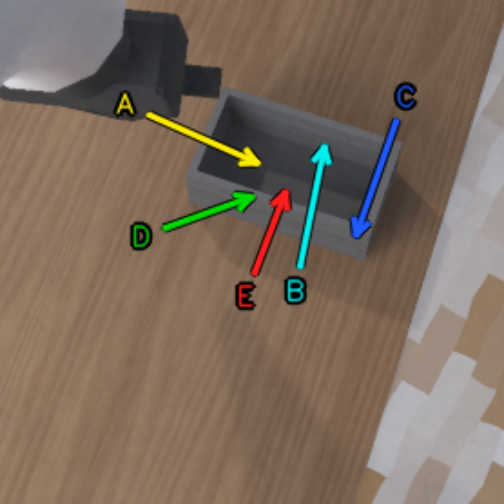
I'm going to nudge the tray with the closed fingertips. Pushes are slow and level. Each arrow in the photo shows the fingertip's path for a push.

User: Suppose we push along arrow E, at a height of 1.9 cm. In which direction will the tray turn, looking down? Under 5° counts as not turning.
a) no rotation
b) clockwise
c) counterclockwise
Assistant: a
